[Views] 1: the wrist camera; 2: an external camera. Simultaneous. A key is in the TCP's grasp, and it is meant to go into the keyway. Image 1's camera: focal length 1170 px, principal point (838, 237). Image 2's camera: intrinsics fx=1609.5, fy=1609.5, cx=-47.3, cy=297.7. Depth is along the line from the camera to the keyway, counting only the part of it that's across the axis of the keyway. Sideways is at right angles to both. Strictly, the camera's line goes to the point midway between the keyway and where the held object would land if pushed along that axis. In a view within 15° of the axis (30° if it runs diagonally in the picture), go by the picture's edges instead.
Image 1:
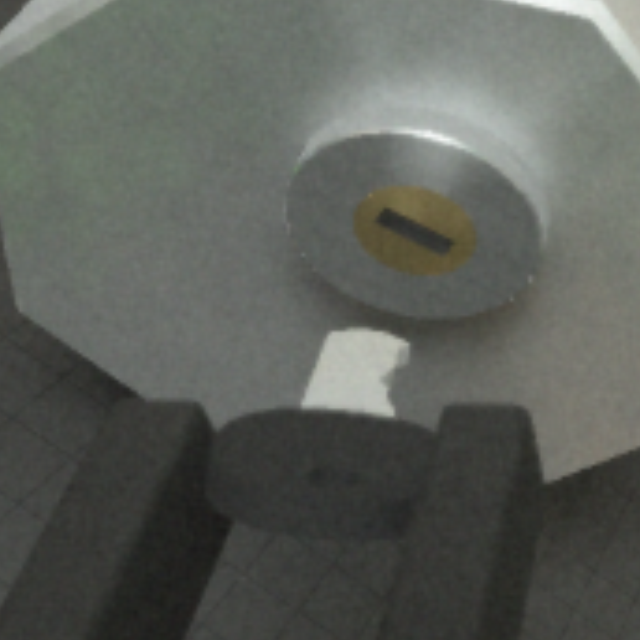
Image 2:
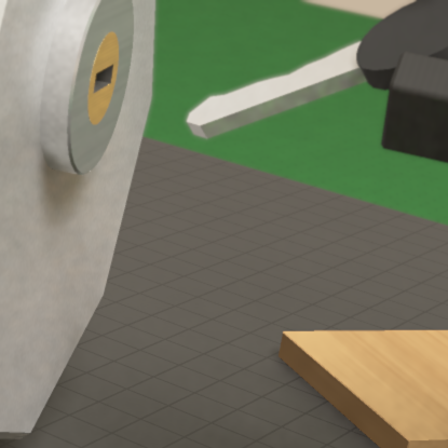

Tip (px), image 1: (370, 340)
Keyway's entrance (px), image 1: (415, 232)
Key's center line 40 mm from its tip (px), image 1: (334, 478)
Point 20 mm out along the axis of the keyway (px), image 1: (374, 349)
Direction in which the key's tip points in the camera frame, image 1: [-0.30, -0.21, 0.93]
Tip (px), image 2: (191, 123)
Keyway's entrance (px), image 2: (103, 78)
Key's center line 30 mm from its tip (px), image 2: (373, 57)
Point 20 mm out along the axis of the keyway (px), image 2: (227, 102)
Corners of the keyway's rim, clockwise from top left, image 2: (95, 73), (113, 63), (110, 83), (92, 93)
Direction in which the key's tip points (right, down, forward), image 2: [-0.80, 0.27, 0.54]
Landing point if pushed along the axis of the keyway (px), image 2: (100, 105)
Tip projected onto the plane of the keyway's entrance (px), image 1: (401, 254)
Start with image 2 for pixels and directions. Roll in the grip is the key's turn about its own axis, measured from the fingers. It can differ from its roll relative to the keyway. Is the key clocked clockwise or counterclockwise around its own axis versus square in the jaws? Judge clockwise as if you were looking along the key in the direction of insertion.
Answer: Clockwise
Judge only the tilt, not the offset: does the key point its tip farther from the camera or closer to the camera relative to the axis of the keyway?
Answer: Farther
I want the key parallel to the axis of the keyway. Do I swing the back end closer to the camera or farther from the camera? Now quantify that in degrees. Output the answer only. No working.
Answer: Farther, 14°
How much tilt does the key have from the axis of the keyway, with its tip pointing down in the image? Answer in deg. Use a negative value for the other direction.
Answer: 29
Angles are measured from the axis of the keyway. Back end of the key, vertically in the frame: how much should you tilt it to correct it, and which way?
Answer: 29°, down
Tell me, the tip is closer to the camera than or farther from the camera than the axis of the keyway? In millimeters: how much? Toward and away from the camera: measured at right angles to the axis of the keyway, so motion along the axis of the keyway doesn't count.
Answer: Farther, 1.3 mm
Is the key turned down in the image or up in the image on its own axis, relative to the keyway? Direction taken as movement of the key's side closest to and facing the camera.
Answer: Down
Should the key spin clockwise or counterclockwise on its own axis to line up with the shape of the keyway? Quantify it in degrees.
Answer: Clockwise, 21°
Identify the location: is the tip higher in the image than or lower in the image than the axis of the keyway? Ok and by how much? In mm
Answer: Lower, 4.3 mm
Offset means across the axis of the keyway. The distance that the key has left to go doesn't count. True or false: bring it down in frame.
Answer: False
